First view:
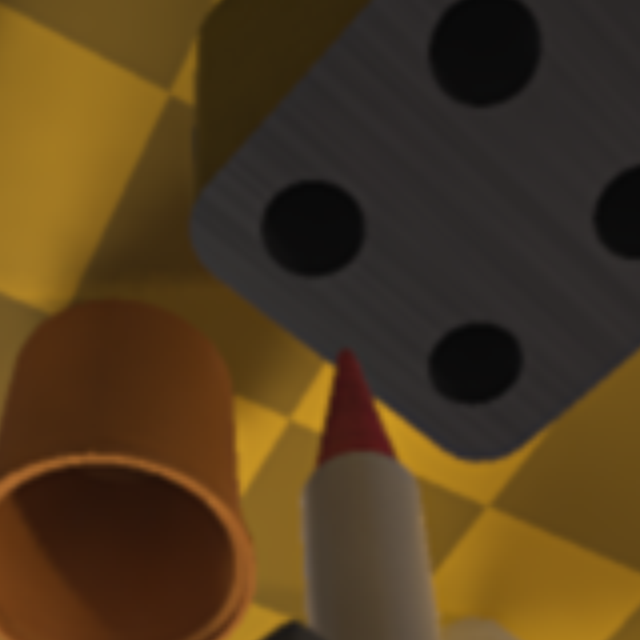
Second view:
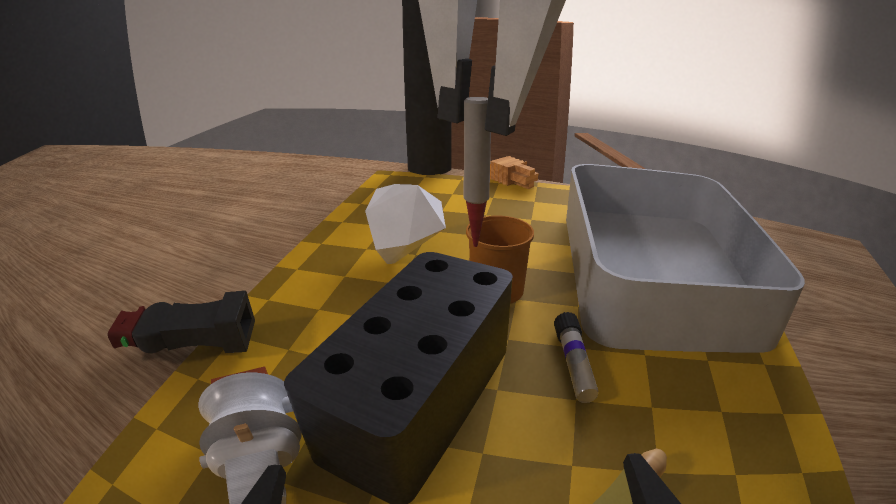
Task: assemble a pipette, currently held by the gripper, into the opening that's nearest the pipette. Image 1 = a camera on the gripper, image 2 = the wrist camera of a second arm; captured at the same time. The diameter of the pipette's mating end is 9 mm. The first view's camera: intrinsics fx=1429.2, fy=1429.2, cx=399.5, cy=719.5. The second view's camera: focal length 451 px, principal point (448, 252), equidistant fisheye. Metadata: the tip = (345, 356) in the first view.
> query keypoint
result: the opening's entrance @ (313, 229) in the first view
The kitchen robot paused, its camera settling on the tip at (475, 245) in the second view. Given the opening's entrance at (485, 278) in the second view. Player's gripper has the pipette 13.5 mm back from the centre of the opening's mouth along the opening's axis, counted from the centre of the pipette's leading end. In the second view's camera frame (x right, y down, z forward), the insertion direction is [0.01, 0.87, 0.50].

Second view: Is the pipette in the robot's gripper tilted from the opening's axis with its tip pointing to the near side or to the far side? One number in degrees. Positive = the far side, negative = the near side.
0
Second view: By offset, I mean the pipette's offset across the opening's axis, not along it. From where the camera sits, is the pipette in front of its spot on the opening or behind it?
behind
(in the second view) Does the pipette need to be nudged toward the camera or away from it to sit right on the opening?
Toward it
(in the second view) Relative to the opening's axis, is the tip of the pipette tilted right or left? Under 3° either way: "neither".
neither
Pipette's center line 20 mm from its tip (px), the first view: (358, 479)
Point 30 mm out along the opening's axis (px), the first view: (327, 398)
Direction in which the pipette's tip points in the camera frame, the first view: [-0.08, -0.73, 0.68]
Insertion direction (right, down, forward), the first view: [-0.08, -0.73, 0.68]
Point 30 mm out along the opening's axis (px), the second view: (487, 217)
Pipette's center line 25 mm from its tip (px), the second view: (476, 193)
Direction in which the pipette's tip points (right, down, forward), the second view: [0.01, 0.87, 0.50]
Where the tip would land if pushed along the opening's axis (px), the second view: (474, 271)
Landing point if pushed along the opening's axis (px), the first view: (338, 285)
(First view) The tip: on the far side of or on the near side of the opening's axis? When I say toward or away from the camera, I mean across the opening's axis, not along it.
Far side
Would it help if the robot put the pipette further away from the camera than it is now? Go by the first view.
No
